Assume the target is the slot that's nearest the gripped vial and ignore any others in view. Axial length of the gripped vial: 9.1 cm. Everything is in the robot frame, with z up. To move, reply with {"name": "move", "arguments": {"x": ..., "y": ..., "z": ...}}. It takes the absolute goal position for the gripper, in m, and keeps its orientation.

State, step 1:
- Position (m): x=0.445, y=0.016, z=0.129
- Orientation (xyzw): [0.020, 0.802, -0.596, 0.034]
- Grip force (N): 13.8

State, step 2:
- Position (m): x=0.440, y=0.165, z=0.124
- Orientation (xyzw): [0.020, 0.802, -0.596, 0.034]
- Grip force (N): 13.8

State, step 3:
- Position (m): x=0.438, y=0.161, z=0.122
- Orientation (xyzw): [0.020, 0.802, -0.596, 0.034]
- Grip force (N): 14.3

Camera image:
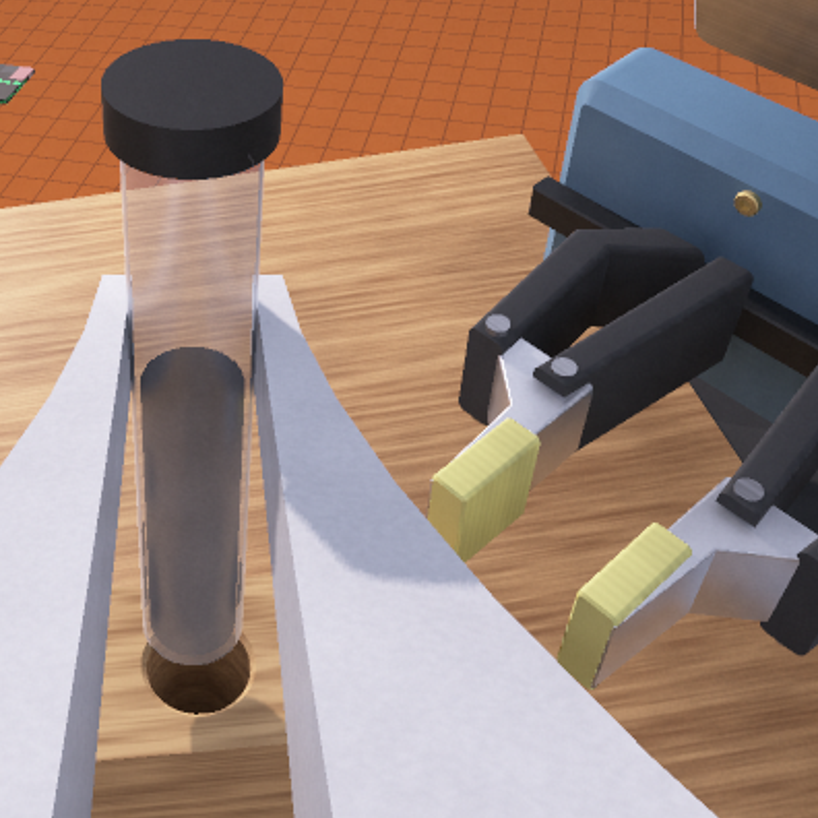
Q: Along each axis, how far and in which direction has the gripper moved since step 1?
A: x=-0.007, y=0.145, z=-0.007

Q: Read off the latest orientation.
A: [0.020, 0.802, -0.596, 0.034]

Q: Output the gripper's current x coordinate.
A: 0.438 m

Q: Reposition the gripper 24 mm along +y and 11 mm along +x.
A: {"name": "move", "arguments": {"x": 0.449, "y": 0.185, "z": 0.122}}
